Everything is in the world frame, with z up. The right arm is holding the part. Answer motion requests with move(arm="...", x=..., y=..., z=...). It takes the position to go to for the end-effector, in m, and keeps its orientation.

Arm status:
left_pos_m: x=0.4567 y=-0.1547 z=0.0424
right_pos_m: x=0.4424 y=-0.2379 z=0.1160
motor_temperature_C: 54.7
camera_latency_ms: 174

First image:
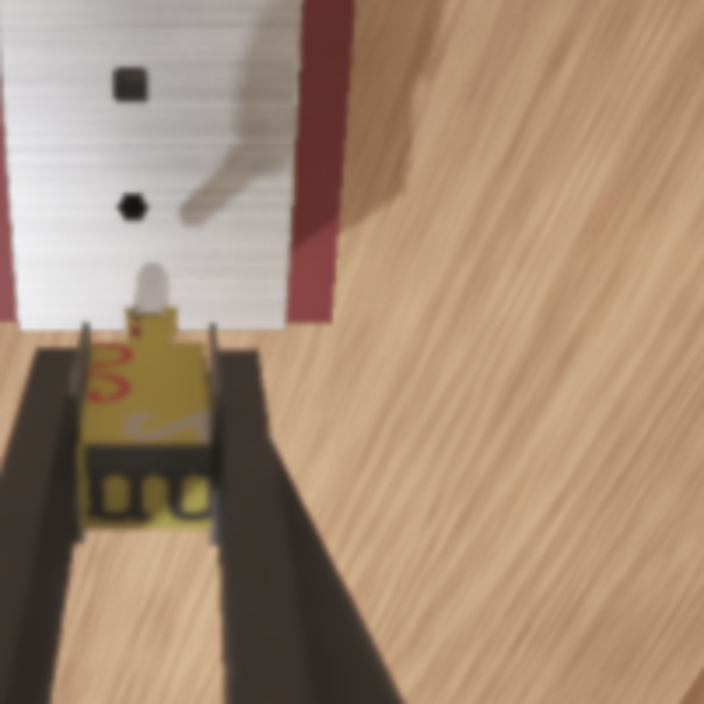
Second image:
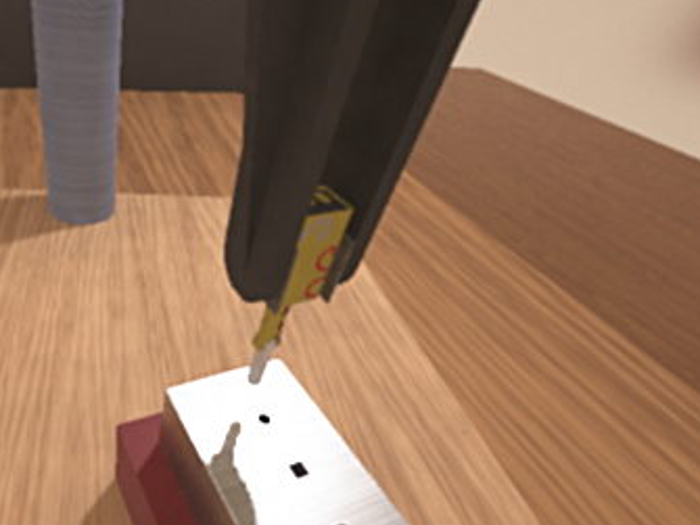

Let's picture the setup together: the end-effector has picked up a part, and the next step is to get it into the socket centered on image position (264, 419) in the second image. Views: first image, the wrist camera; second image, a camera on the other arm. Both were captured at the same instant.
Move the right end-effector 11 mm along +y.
move(arm="right", x=0.4424, y=-0.2269, z=0.1160)
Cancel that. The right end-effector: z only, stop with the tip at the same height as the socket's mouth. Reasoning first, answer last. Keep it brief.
Now at x=0.4424 y=-0.2379 z=0.1160
Move by x=0.0000 y=0.0000 z=-0.0120
x: 0.4424 + 0.0000 = 0.4424
y: -0.2379 + 0.0000 = -0.2379
z: 0.1160 - 0.0120 = 0.1040
Final answer: move(arm="right", x=0.4424, y=-0.2379, z=0.1040)
